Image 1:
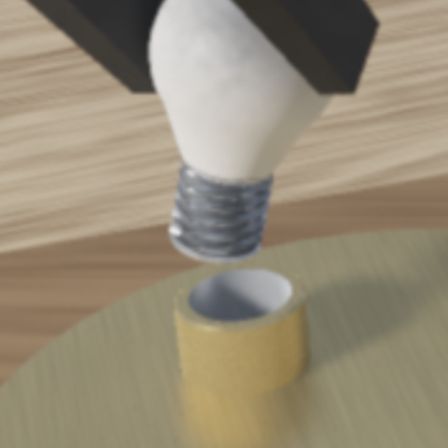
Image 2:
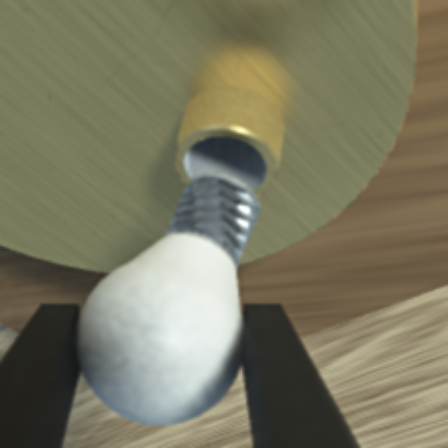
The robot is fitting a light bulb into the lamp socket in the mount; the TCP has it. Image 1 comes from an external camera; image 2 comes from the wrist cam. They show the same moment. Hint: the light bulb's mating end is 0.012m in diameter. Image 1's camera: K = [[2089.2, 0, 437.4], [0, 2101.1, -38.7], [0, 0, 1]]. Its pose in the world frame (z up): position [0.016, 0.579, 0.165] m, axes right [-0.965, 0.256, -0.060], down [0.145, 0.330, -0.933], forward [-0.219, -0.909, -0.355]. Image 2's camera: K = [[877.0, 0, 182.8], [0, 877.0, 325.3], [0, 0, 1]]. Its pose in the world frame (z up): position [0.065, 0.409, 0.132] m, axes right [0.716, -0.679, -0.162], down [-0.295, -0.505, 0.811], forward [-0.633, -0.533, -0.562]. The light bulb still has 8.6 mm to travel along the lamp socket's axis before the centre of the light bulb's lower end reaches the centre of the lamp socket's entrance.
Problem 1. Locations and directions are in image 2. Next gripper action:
Swing the light bulb's tail end 11° right and 9° closer to the camera, pivoting on its leading end. Shift the light bulb 0.8 mm left and 2.7 mm farther from the camera. Then guide it straight in.
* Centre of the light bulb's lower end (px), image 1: (215, 242)
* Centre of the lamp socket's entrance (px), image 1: (239, 294)
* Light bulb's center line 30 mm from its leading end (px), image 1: (252, 24)
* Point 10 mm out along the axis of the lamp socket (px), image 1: (232, 225)
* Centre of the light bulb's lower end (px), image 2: (225, 195)
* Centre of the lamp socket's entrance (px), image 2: (225, 167)
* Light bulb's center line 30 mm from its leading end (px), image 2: (150, 364)
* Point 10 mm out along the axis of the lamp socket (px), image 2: (216, 213)
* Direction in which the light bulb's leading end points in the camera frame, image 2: [0.36, -0.84, 0.41]
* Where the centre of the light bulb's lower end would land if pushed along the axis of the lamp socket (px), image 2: (232, 156)
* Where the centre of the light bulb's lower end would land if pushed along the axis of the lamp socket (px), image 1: (221, 302)

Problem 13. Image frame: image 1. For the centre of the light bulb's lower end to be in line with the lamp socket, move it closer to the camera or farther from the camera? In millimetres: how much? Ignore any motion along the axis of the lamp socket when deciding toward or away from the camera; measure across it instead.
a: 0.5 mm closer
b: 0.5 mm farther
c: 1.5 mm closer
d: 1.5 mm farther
d

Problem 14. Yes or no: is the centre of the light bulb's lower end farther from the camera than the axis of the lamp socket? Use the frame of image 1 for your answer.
No

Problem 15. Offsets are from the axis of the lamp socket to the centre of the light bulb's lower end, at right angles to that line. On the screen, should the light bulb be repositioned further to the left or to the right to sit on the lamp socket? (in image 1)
It should be repositioned further to the right.

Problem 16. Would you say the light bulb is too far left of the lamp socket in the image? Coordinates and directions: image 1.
Yes
